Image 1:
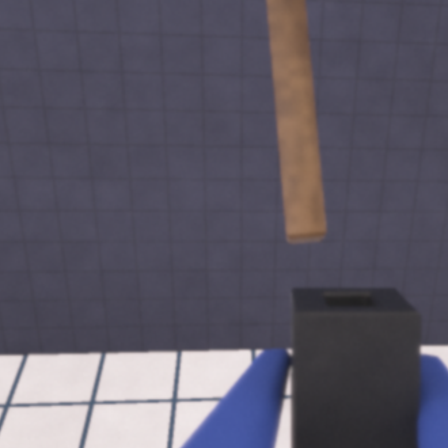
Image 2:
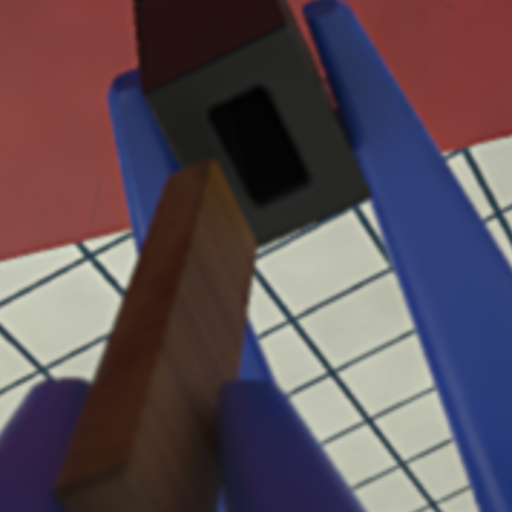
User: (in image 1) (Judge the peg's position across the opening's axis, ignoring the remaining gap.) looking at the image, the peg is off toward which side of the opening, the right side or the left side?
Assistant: the left side
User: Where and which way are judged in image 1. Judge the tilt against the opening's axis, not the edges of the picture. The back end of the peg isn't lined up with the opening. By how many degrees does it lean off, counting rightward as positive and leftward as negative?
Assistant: -6°
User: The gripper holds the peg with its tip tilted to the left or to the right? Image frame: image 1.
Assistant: The tip is tilted to the right.
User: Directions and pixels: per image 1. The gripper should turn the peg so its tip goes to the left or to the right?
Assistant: So the tip goes to the left.
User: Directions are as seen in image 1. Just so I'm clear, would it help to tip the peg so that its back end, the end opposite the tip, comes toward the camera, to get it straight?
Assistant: Yes
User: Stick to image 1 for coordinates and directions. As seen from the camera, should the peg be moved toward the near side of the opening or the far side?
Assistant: far
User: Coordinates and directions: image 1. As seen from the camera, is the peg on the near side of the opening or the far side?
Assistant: near
